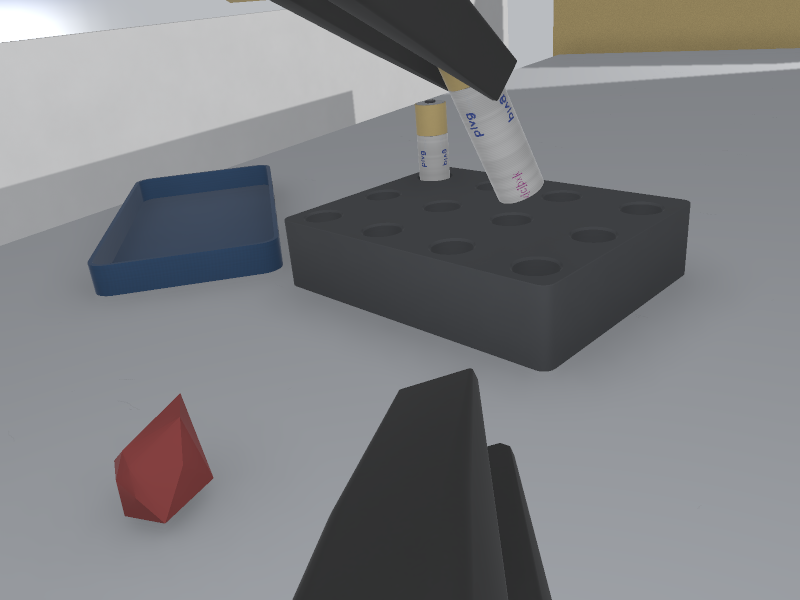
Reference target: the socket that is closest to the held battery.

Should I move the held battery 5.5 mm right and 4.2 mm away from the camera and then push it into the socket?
No. Swing the held battery's top 20° right and 11° away from the camera, pivoting on its leading end. Then make that move, and guide it straight in.

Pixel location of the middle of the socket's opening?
[536, 265]

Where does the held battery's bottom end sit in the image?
[521, 190]

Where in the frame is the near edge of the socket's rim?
[536, 275]

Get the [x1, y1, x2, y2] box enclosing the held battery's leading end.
[498, 176, 544, 204]

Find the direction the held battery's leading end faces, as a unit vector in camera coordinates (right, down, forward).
[0.45, 0.76, 0.47]

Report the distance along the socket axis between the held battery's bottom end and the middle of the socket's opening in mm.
32.6 mm

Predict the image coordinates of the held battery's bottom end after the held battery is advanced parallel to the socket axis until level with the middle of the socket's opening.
[522, 270]
